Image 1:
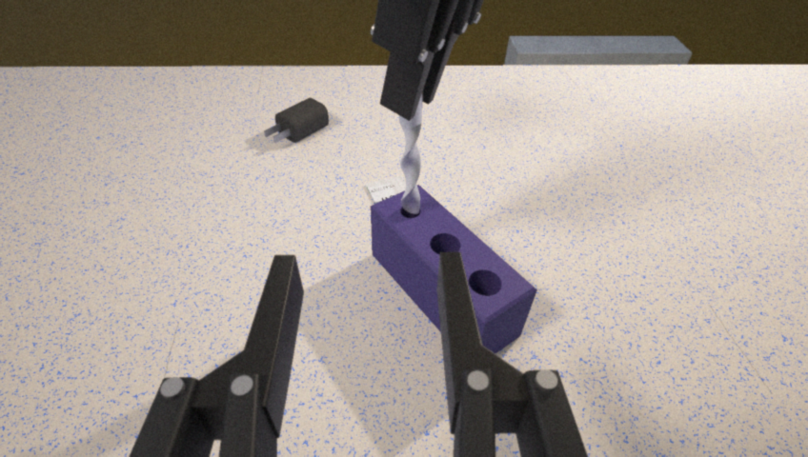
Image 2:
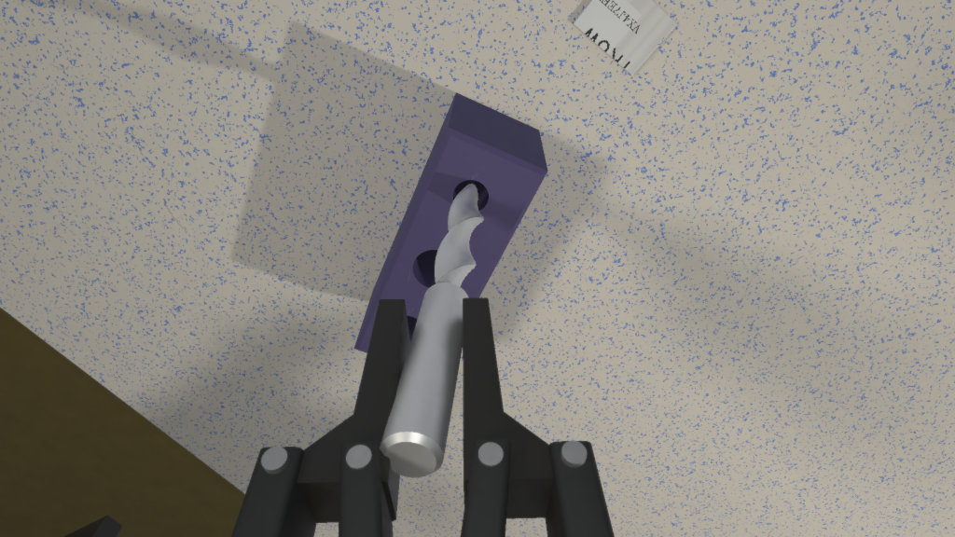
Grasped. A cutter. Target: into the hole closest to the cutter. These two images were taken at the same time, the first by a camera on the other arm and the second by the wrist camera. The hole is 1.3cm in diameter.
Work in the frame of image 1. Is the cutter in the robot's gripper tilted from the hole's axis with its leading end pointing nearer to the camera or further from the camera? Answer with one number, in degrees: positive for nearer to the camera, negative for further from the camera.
-3
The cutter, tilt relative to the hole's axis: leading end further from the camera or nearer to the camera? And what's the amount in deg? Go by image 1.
Further, 3 degrees
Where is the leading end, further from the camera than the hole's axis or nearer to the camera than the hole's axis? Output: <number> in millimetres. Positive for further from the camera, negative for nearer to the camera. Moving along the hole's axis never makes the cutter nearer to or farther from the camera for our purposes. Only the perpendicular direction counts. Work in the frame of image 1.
0
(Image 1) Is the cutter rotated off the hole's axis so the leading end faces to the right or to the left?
Right
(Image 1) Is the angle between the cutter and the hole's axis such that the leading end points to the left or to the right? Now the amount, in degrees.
Right, 2 degrees
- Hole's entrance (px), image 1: (410, 211)
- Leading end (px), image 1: (410, 209)
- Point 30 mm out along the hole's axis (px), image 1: (412, 173)
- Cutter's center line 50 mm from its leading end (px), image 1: (410, 144)
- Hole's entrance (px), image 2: (470, 196)
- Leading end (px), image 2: (470, 198)
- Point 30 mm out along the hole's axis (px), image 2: (467, 235)
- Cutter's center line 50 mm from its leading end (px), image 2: (454, 269)
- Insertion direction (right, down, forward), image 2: [0.02, -0.52, 0.85]
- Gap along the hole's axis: 2 mm
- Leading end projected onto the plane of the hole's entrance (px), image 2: (470, 196)
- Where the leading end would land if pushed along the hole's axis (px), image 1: (410, 211)
